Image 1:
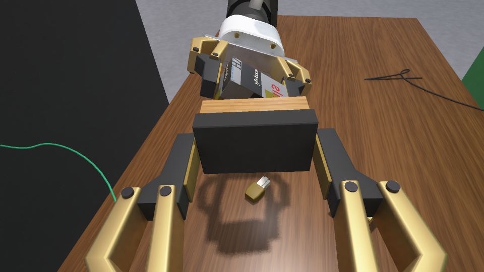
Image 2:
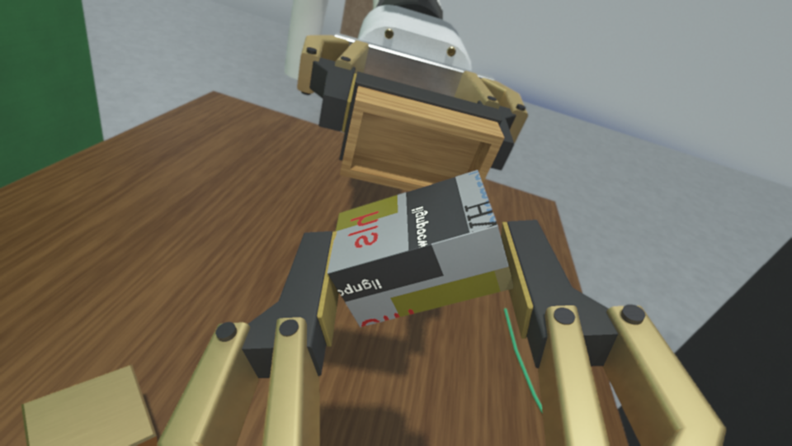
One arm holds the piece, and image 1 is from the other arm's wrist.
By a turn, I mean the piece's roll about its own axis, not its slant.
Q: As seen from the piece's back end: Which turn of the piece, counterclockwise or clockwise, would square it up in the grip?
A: Clockwise

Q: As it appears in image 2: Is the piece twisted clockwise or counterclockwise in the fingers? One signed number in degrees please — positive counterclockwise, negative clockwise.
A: 15

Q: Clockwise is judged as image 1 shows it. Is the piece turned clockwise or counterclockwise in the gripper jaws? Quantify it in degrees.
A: Clockwise, 15°
